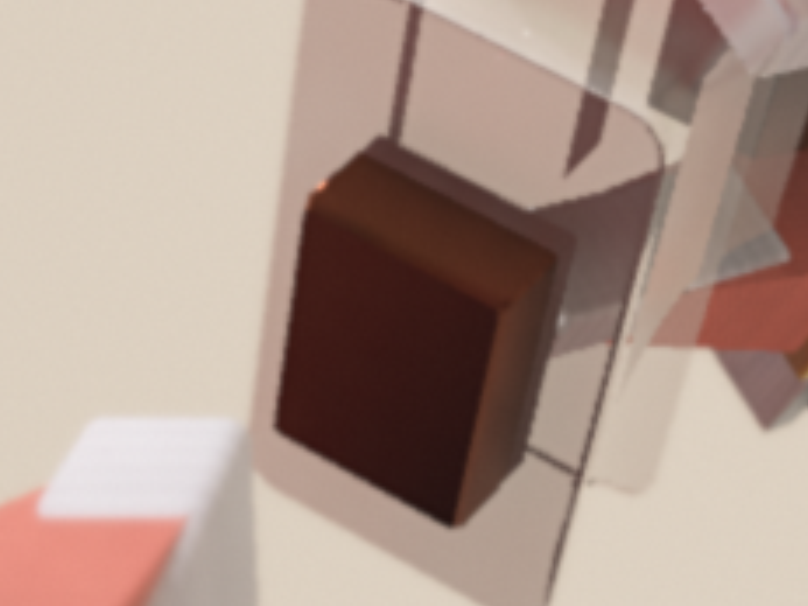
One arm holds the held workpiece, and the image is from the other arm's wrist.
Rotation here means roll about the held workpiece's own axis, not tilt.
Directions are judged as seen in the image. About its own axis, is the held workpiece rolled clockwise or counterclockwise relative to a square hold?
counterclockwise
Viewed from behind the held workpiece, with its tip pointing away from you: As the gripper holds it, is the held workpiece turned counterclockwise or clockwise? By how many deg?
clockwise, 18°
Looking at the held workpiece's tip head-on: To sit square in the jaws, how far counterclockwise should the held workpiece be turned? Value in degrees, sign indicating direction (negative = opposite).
-18
